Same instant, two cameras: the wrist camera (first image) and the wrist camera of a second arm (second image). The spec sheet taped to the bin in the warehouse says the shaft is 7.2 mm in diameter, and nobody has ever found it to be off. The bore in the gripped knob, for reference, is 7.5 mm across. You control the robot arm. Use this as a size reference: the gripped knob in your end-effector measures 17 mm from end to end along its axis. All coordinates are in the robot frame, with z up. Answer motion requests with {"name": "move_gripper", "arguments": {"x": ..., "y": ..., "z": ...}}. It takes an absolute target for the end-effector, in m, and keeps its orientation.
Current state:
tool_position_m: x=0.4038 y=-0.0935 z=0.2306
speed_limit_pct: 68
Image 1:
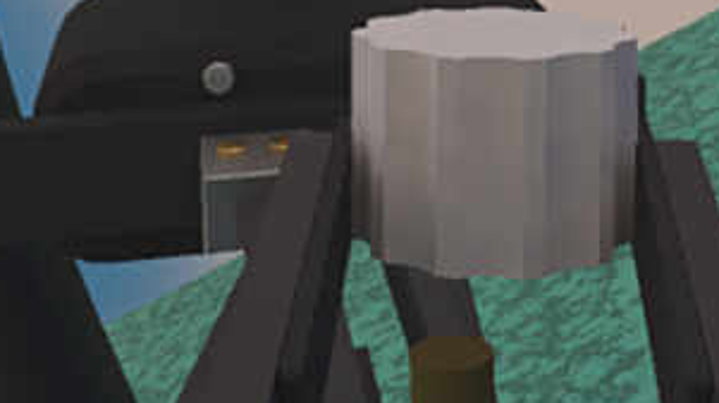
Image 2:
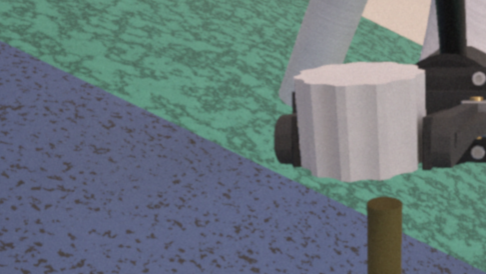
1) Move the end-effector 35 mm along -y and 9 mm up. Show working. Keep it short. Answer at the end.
Now at x=0.4038 y=-0.0935 z=0.2306
Move by x=0.0000 y=-0.0350 z=0.0090
x: 0.4038 + 0.0000 = 0.4038
y: -0.0935 - 0.0350 = -0.1285
z: 0.2306 + 0.0090 = 0.2396
Answer: {"name": "move_gripper", "arguments": {"x": 0.4038, "y": -0.1285, "z": 0.2396}}
